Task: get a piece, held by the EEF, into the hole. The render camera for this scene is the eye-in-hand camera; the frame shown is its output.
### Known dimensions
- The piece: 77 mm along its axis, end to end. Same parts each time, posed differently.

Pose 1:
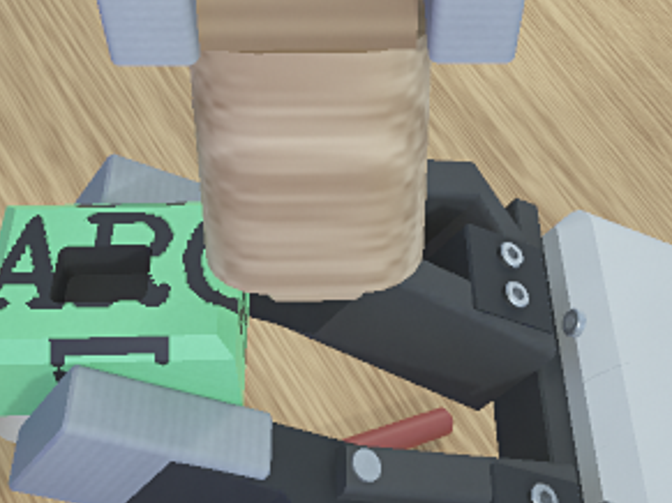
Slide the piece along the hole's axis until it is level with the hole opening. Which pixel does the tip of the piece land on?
(316, 285)

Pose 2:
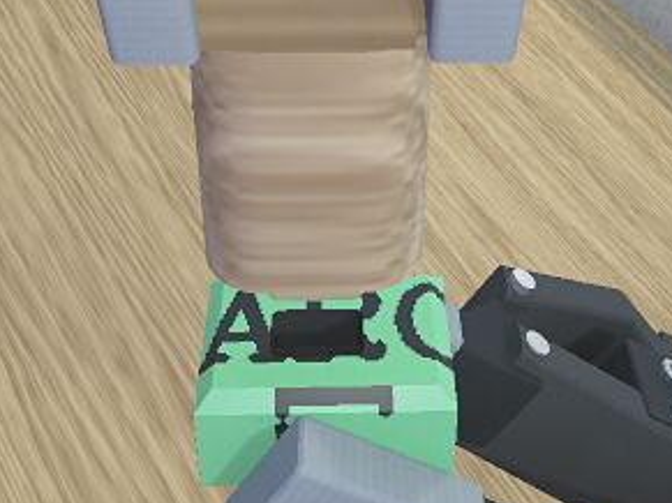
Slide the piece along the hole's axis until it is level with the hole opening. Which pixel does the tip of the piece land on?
(317, 332)

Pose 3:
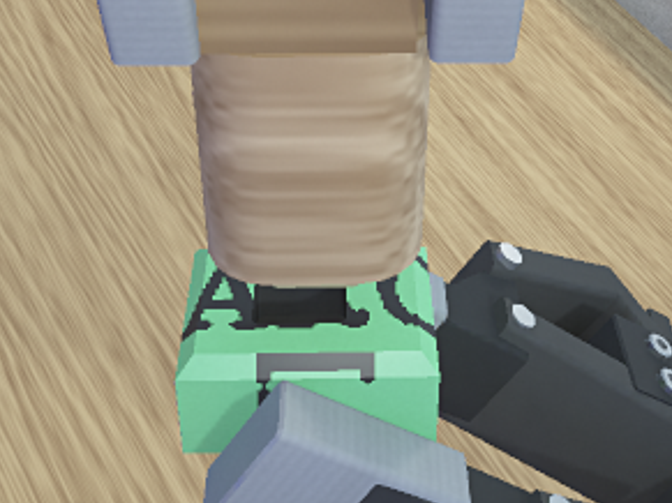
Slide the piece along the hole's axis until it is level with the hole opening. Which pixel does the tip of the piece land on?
(316, 298)

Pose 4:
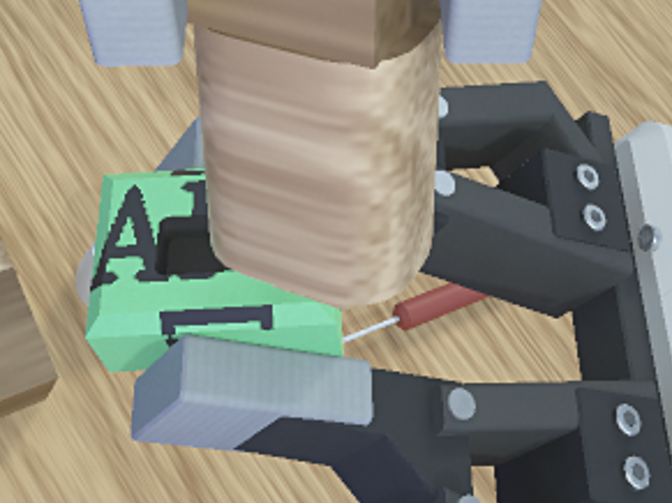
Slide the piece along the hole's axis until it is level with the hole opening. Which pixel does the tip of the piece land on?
(324, 291)

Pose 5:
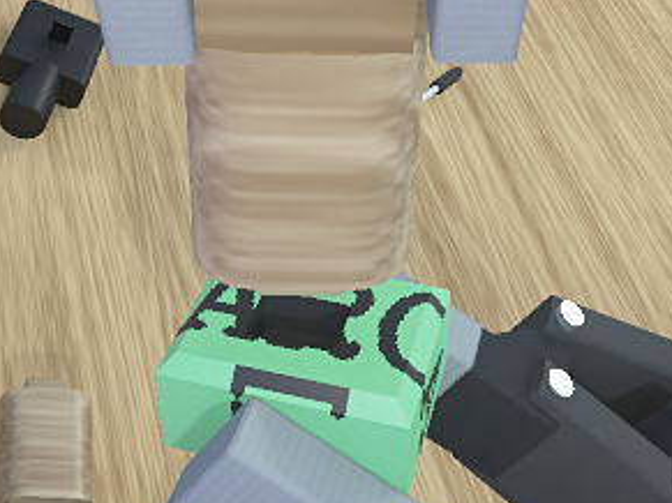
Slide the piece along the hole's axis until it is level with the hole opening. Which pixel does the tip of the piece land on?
(302, 309)

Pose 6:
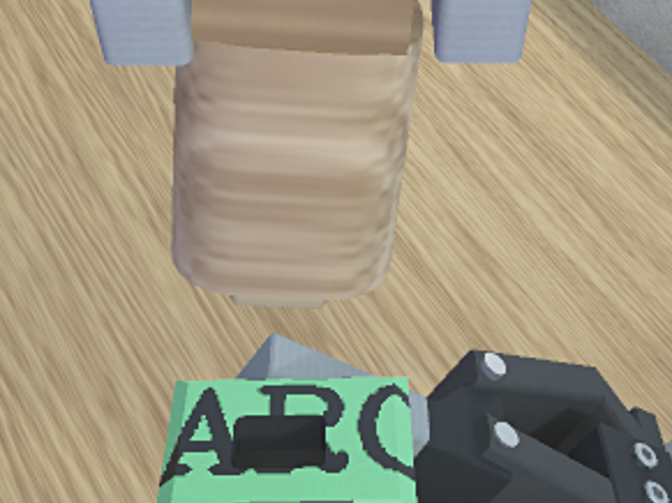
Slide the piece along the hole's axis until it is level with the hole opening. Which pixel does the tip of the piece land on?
(284, 403)
